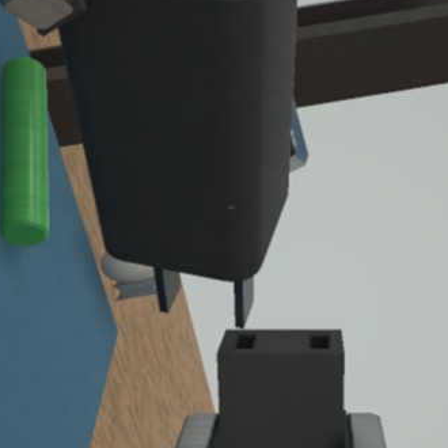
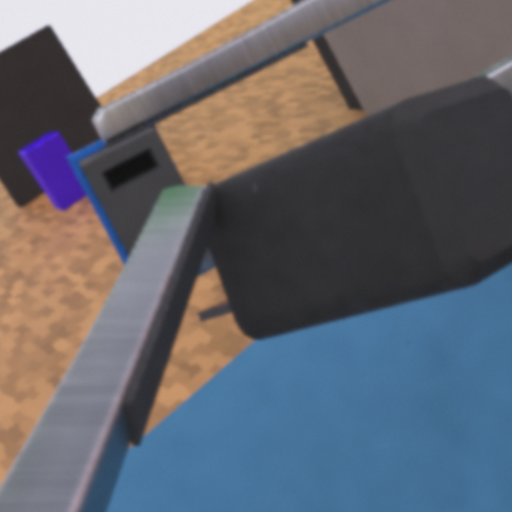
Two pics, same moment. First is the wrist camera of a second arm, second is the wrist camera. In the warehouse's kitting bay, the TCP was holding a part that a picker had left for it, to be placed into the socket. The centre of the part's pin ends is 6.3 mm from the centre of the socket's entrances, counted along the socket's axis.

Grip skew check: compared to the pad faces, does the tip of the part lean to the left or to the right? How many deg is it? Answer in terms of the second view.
left, 46°
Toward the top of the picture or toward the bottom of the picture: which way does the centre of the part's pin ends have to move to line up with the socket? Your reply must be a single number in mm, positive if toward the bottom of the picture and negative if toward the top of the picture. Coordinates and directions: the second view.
-10.1
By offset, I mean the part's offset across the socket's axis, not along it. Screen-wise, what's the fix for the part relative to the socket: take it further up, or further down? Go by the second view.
Take it further up on the screen.
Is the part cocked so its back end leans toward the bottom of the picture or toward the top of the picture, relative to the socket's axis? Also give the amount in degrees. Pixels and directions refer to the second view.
up, 17°
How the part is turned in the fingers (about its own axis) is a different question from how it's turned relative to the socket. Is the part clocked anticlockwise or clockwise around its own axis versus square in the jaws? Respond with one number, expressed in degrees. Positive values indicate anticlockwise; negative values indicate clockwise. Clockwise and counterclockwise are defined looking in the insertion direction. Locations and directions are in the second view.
30
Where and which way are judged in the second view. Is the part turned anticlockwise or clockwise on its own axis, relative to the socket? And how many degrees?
clockwise, 11°
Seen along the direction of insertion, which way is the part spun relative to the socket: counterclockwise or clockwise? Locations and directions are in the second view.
It's spun clockwise.
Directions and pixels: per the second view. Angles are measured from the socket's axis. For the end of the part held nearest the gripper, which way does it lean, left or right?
right
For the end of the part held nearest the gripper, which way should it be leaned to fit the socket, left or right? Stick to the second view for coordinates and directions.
left
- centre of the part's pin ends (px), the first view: (207, 307)
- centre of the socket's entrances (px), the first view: (282, 340)
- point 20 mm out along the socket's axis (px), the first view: (280, 223)
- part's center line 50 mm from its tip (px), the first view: (186, 14)
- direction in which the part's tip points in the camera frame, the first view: [-0.06, 0.66, 0.75]
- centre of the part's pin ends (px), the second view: (199, 271)
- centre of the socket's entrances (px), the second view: (149, 204)
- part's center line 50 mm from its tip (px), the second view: (430, 191)
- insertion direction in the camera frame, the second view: [-0.35, 0.04, 0.94]
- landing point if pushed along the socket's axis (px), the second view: (194, 265)
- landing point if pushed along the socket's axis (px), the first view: (209, 344)
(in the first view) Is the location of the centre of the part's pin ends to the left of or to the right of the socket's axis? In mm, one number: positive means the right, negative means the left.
-12.3
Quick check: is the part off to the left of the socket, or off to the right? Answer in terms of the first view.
It's off to the left.
